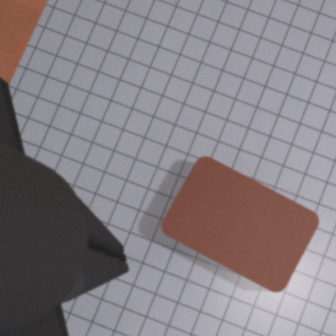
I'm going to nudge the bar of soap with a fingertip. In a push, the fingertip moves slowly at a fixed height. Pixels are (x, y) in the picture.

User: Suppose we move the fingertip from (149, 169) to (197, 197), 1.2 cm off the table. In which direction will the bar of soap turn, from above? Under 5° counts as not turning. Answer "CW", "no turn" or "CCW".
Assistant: no turn
